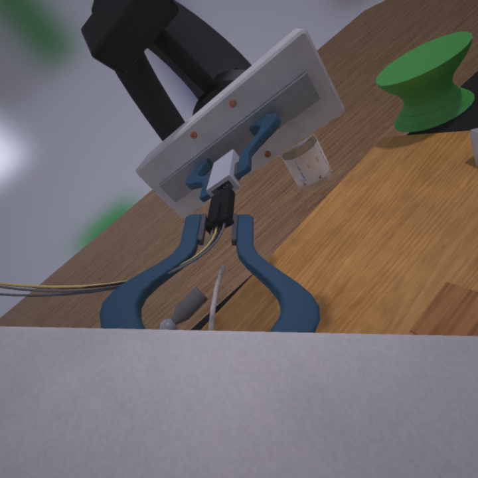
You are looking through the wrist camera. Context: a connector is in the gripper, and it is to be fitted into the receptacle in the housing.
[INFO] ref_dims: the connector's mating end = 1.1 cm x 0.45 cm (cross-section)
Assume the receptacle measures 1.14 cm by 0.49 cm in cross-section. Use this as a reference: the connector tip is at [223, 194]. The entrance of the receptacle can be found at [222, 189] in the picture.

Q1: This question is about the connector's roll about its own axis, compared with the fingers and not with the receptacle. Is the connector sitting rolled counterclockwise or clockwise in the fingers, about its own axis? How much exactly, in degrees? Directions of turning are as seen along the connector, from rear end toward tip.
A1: Counterclockwise, 31.8°
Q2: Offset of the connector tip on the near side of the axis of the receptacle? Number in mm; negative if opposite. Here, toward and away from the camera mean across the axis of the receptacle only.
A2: +2.5
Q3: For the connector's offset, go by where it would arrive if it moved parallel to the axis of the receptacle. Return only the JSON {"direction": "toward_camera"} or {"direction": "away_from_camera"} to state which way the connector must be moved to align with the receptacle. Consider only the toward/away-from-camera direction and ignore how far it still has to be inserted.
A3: {"direction": "away_from_camera"}
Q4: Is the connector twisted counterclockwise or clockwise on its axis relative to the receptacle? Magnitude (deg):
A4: Clockwise, 3.8°
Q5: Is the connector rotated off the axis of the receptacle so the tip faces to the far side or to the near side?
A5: Near side
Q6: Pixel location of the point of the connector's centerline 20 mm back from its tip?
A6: [219, 221]
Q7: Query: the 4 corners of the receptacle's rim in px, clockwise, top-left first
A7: [211, 191], [228, 179], [234, 187], [217, 198]
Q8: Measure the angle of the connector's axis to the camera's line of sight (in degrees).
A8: 35.8°
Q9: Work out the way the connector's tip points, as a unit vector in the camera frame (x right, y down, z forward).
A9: [0.05, -0.70, 0.71]
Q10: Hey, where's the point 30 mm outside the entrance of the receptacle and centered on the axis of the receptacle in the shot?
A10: [216, 222]
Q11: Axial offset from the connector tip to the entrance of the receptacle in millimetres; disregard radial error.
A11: 9.6 mm
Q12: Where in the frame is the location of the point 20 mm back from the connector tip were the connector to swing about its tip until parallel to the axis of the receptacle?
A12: [219, 217]
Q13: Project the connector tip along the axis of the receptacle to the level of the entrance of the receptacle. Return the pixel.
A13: [224, 185]
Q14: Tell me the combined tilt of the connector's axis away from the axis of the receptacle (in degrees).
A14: 6.4°
